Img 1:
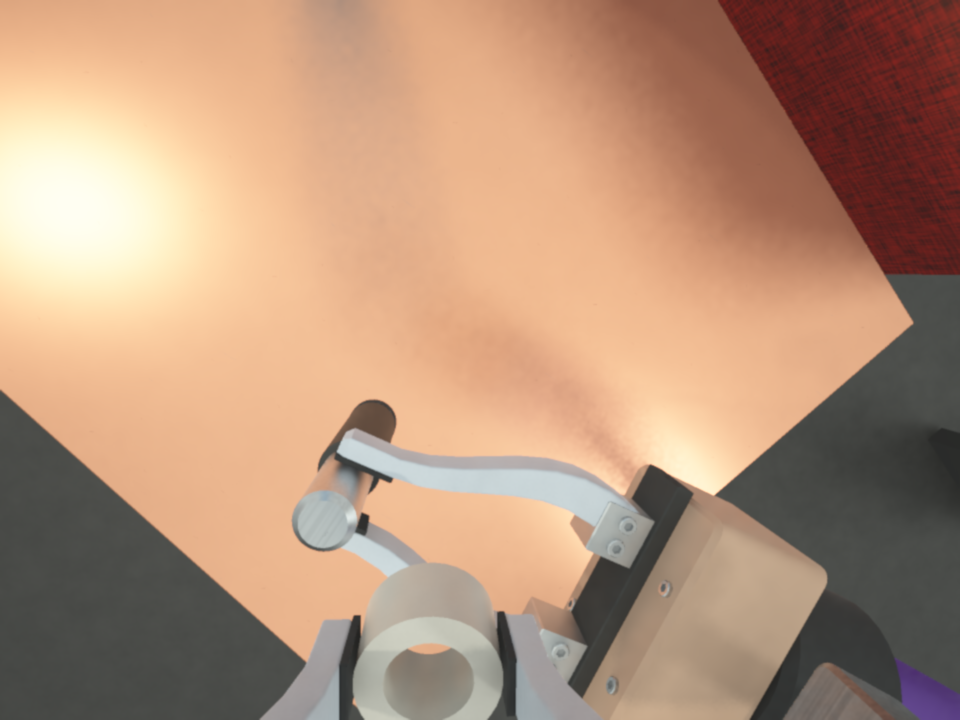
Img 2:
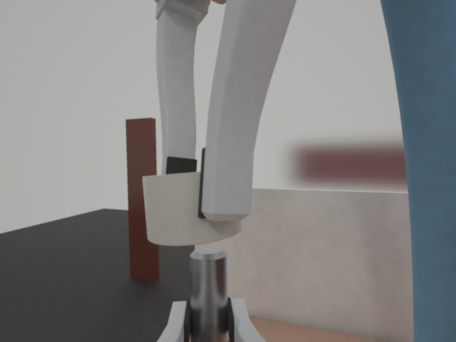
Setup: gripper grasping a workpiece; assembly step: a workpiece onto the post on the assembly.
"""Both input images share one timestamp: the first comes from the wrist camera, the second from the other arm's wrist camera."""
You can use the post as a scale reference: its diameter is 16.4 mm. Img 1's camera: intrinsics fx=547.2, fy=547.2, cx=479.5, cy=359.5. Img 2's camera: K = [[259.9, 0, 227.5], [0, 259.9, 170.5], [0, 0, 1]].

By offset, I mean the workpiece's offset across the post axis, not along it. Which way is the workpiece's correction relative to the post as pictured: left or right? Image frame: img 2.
Right
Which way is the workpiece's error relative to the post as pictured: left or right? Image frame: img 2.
Left
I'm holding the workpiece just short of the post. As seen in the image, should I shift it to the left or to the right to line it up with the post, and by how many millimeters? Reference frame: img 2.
To the right, 5 mm
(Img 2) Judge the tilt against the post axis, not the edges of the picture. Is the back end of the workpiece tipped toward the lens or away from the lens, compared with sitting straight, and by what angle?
Toward the lens, 2°
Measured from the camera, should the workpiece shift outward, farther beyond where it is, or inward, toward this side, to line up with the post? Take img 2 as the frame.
Outward
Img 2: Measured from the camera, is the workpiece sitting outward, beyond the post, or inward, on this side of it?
Inward
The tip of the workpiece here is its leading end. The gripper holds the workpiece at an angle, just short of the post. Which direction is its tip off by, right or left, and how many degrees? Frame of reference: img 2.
Right, 4 degrees
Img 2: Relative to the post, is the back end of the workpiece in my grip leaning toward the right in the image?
No
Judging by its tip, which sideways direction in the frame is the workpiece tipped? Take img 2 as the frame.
Right
